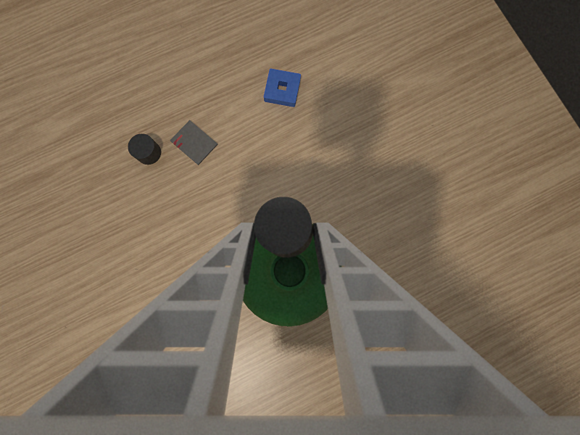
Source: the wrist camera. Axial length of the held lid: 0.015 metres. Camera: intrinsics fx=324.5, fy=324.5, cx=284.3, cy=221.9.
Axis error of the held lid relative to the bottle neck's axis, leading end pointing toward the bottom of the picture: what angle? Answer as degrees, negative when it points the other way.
+2
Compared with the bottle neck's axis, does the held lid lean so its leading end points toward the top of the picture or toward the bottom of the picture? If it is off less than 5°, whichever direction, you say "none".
none
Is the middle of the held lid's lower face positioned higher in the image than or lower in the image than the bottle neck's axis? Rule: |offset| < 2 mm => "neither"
higher
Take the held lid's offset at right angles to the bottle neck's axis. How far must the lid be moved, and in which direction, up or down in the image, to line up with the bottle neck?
15.5 mm down
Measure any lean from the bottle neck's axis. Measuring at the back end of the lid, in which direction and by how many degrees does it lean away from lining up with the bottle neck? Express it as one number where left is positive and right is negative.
+7°
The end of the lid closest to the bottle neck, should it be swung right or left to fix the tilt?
It should be swung left.
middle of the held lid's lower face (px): [287, 231]
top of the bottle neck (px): [289, 270]
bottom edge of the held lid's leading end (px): [287, 257]
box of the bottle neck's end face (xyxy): [270, 251, 309, 290]
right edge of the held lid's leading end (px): [313, 231]
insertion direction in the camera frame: [0.00, 0.15, 0.99]
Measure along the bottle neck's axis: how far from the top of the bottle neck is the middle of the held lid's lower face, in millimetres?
Can't tell exactly when looking along the axis: probably 0 to 12 mm. A look from the side would settle it.
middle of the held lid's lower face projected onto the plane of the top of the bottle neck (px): [287, 233]
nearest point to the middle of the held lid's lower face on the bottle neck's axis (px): [289, 270]
